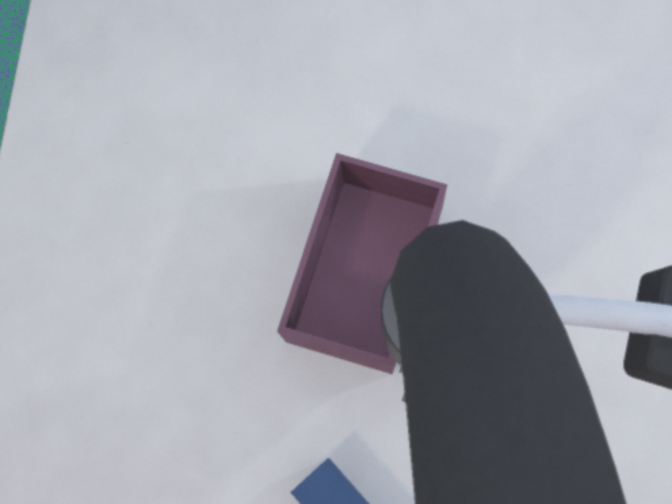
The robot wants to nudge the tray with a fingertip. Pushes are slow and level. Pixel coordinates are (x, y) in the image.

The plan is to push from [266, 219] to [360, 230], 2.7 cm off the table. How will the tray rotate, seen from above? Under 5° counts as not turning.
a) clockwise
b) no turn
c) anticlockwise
a

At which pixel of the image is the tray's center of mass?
[365, 267]

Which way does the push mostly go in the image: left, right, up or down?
right
